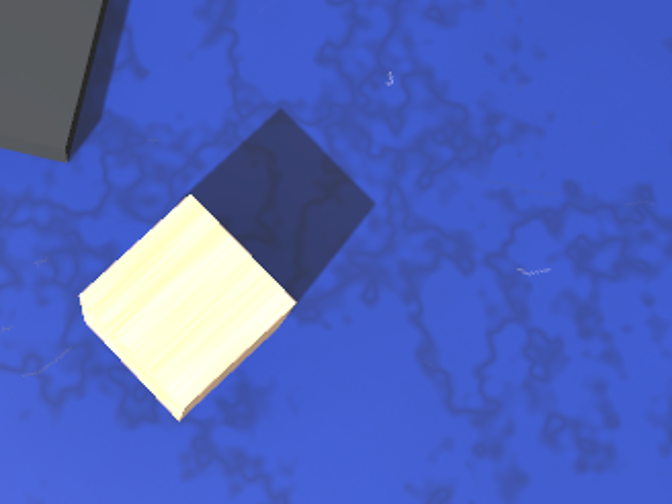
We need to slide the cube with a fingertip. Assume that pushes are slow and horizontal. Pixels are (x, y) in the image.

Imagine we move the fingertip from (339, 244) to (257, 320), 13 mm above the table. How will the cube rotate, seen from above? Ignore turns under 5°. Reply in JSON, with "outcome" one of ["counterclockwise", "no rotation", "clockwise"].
{"outcome": "clockwise"}
